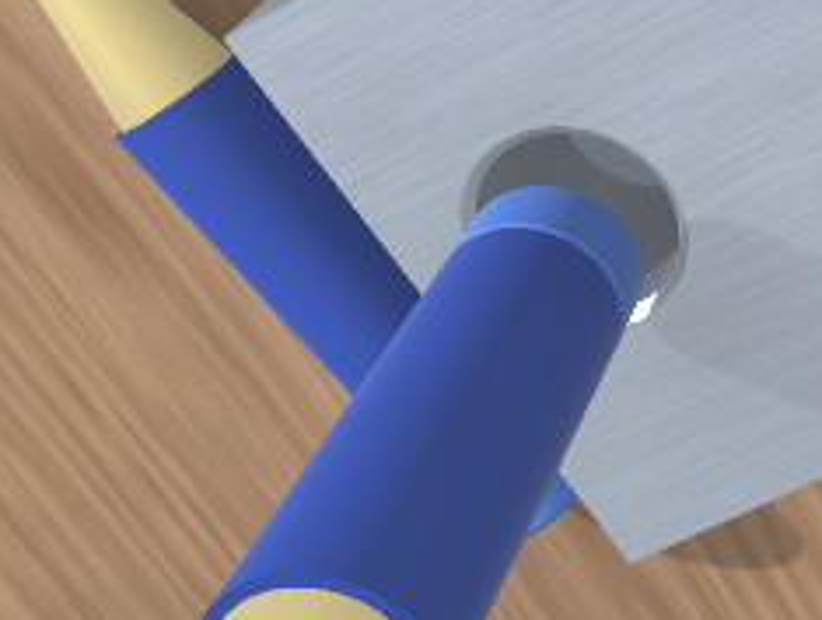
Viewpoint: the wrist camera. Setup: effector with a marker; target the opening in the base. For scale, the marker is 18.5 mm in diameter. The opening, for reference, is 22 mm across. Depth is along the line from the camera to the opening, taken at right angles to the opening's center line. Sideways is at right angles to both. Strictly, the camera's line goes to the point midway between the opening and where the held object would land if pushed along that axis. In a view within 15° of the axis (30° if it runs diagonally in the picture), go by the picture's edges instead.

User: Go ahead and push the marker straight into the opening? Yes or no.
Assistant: Yes. It's lined up and straight, so slide it straight in.
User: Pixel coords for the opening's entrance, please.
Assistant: (574, 231)
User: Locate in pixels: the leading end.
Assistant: (556, 262)
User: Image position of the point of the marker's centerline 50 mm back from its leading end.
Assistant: (405, 526)
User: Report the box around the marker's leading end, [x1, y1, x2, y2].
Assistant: [476, 191, 635, 331]
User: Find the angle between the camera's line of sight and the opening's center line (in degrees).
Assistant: 29.7 degrees
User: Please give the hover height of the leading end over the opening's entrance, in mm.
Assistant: 7.8 mm
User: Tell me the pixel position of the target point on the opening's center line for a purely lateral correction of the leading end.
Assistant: (556, 263)
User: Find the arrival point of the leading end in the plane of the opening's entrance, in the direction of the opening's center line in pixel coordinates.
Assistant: (574, 231)
